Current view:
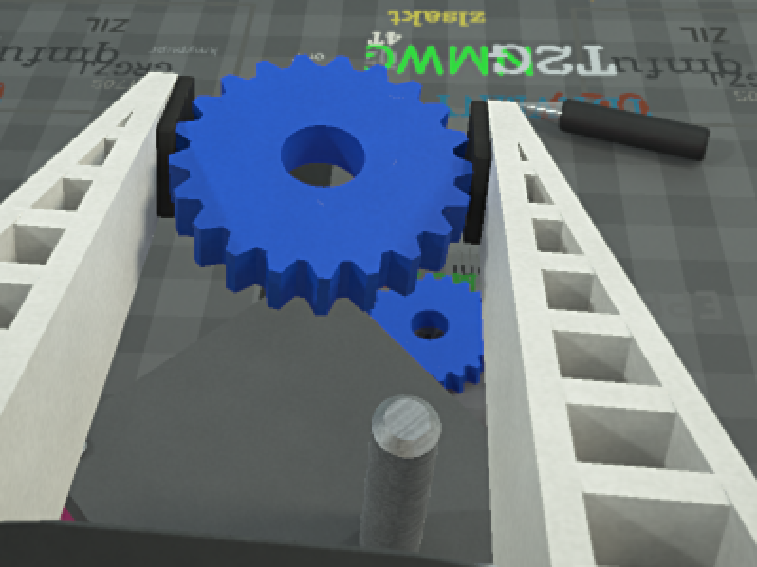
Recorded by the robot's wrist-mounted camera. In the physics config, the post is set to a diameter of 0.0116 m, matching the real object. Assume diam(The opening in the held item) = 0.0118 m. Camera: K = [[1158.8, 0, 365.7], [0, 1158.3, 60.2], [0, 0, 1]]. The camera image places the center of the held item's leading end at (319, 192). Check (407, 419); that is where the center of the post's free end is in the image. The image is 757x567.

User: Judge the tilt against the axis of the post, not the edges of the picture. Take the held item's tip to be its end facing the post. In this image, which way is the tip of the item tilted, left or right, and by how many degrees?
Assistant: Left, 2 degrees
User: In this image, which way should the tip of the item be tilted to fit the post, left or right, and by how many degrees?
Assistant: Right, 2 degrees
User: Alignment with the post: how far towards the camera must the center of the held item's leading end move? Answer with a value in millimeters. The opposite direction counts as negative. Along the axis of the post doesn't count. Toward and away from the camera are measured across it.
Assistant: +7.1
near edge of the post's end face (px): (406, 439)
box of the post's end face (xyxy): [384, 398, 429, 439]
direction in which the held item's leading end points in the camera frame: [-0.08, 0.74, 0.67]
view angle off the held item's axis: 42°
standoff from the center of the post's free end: 45.3 mm
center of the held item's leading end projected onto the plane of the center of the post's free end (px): (312, 372)
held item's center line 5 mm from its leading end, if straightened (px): (320, 169)
